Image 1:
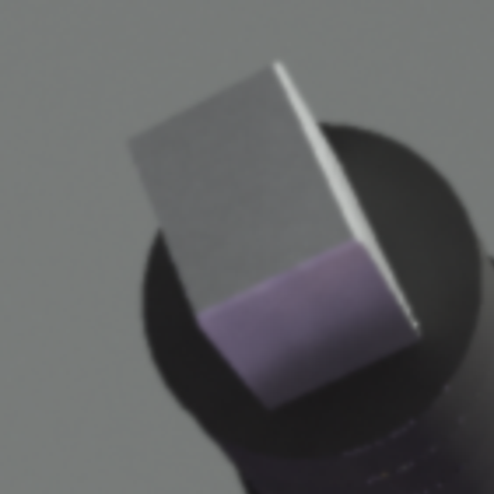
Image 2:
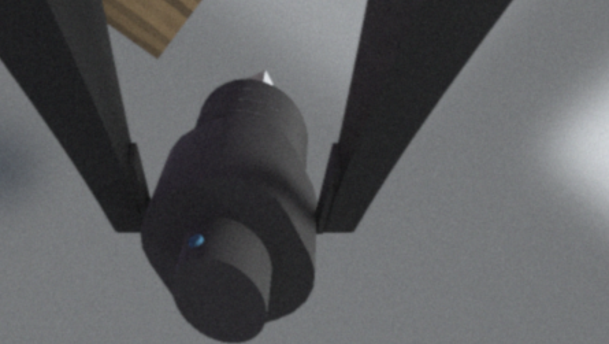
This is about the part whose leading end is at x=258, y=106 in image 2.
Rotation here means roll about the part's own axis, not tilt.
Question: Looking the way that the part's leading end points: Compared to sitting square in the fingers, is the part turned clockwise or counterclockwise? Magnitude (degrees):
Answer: counterclockwise, 27°

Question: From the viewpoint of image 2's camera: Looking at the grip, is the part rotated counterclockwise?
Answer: yes

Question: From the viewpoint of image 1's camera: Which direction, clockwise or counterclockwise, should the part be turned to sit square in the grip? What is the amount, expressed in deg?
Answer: counterclockwise, 27°

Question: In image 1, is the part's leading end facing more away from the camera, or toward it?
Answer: toward
